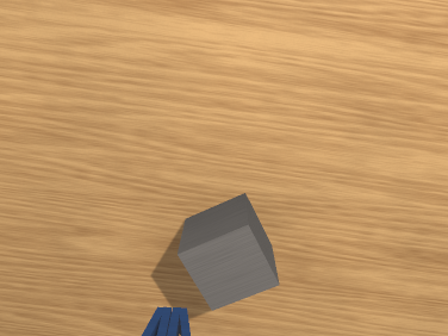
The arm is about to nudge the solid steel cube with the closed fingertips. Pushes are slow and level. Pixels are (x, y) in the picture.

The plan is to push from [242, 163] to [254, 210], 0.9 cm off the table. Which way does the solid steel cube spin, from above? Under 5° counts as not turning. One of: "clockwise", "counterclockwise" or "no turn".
clockwise

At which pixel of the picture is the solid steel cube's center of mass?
[229, 249]

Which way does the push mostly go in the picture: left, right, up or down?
down
